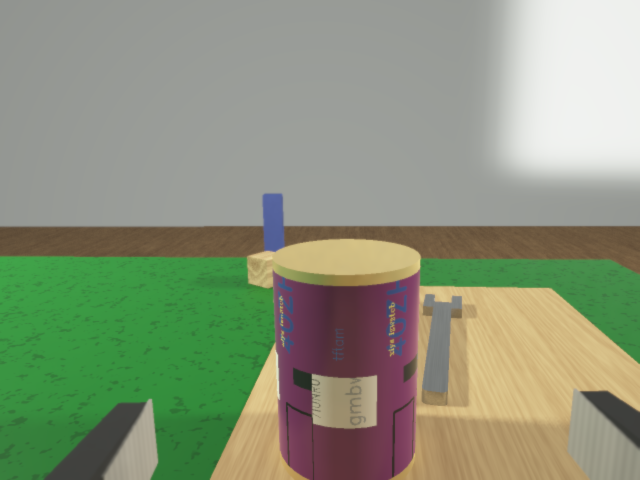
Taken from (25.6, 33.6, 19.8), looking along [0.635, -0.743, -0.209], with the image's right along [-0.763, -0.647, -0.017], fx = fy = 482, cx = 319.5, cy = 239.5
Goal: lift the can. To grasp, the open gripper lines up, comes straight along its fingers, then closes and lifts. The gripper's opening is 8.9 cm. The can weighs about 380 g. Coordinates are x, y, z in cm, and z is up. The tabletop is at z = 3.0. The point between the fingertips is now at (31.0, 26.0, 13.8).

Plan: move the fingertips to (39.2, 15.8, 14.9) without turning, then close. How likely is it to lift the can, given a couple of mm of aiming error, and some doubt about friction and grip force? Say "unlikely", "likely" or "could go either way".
unlikely

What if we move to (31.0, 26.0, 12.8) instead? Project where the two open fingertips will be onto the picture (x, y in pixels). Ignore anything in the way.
(159, 471) and (565, 460)

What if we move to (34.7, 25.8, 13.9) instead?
(85, 371) and (420, 363)
